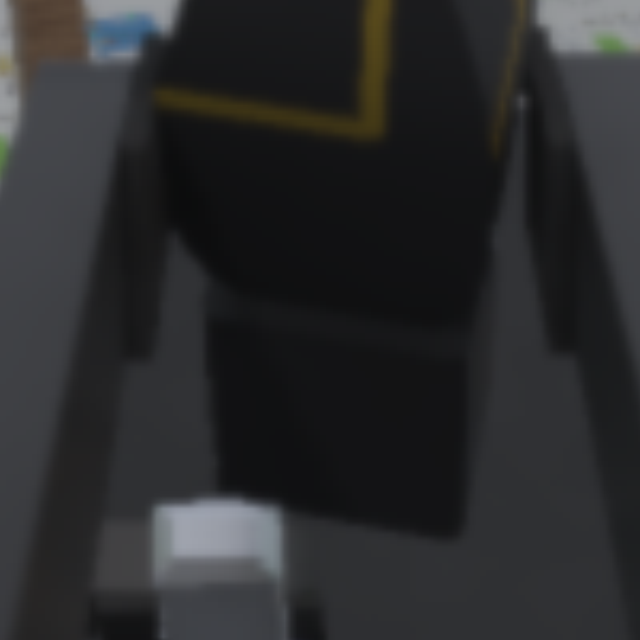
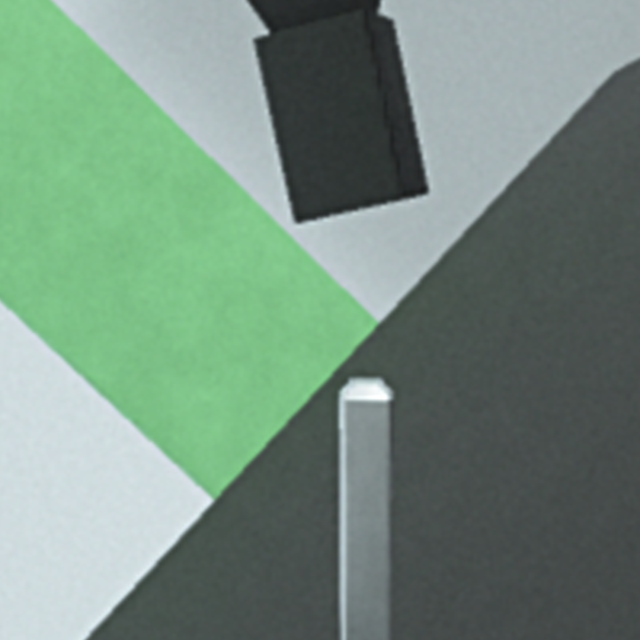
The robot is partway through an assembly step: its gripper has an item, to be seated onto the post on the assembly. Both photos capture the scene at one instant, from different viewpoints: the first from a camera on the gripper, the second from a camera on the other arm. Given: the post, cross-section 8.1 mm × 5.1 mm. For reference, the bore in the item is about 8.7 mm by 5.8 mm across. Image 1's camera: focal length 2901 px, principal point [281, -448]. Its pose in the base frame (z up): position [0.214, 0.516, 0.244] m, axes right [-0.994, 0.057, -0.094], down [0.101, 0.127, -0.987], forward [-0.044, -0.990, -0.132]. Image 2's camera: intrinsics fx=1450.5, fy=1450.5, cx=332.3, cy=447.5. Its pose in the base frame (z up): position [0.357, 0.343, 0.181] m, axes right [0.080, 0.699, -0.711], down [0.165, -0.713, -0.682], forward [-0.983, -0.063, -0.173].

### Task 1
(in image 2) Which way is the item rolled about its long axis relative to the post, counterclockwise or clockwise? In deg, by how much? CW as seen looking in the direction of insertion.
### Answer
Clockwise, 13°
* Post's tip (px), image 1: [215, 536]
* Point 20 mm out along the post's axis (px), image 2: [366, 175]
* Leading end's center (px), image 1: [355, 436]
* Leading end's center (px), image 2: [364, 209]
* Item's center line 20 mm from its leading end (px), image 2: [322, 12]
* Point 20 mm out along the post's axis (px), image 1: [200, 421]
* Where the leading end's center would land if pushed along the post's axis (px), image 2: [364, 371]
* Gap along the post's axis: 17 mm
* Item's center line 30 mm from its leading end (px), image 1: [350, 114]
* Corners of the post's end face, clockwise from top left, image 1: [165, 510], [265, 508], [266, 563], [164, 564]

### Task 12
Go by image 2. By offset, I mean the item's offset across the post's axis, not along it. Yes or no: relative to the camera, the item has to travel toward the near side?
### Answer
Yes

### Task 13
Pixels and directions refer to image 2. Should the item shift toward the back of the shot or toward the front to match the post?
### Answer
Toward the front
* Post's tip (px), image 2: [366, 382]
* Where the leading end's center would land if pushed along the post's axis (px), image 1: [357, 531]

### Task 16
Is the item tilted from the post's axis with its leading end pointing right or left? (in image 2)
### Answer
Right

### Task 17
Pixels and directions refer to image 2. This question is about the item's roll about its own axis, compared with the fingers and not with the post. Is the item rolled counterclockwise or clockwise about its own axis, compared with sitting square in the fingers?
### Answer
Clockwise

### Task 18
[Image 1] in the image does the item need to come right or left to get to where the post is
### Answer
left

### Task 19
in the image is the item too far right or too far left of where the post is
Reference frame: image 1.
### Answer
too far right
